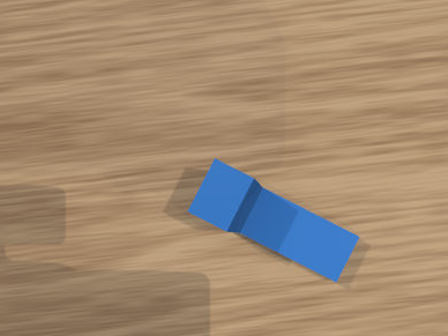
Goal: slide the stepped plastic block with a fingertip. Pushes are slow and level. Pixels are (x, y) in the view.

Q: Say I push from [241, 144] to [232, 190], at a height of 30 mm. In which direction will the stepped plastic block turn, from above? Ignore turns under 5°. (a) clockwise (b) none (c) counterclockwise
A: c
